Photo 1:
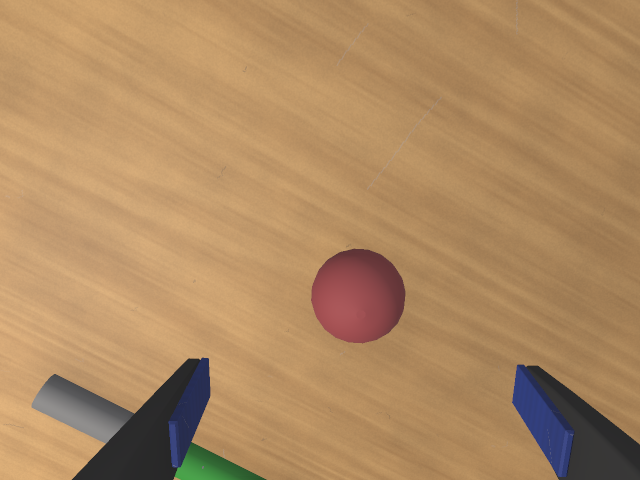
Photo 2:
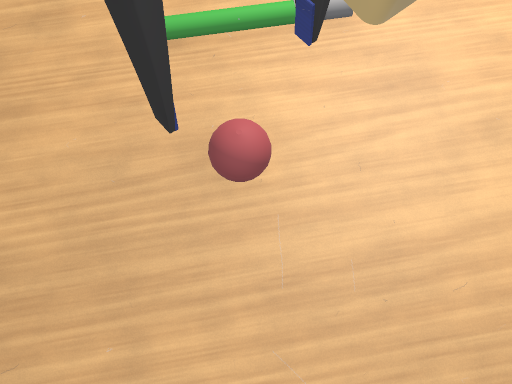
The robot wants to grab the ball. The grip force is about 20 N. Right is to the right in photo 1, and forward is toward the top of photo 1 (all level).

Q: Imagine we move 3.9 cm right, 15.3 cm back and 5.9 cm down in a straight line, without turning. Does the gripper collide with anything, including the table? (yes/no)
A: no
